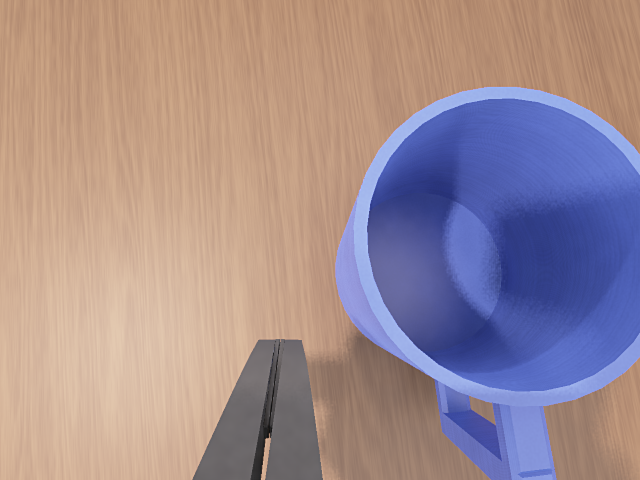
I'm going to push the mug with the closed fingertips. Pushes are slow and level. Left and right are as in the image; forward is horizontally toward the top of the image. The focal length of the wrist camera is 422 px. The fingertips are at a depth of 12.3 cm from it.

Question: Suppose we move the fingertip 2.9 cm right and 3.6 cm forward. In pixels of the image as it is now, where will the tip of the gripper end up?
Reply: (375, 223)

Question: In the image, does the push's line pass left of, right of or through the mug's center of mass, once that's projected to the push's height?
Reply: Left of it

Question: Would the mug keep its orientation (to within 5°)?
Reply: No.

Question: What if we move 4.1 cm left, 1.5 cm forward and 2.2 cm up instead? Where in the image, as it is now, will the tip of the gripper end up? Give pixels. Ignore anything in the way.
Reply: (107, 288)

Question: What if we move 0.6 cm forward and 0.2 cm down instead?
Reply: (281, 323)
